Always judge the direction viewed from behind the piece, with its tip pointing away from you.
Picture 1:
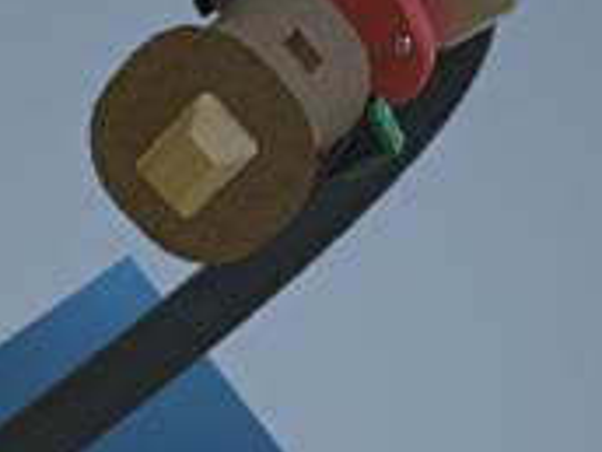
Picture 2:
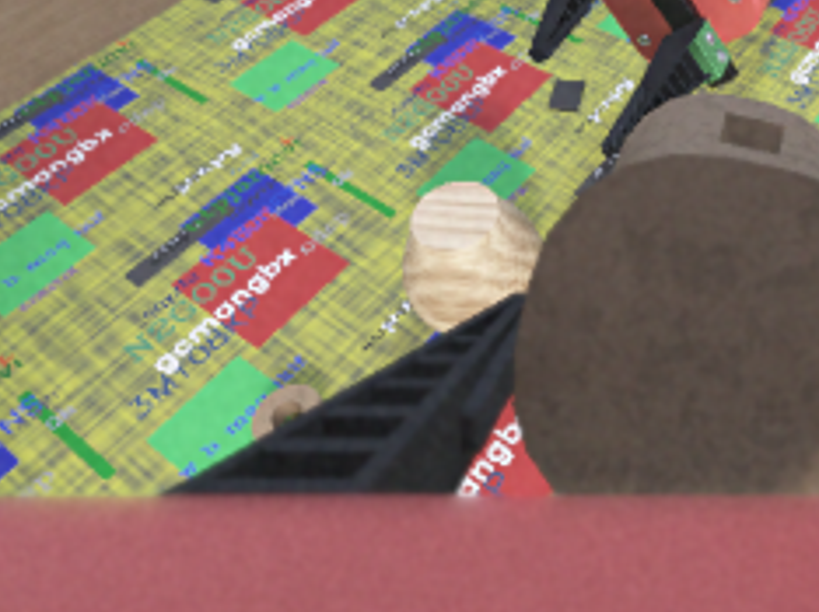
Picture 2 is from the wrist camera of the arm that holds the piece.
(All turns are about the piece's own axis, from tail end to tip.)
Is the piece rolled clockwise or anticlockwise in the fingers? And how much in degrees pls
Clockwise, 13°
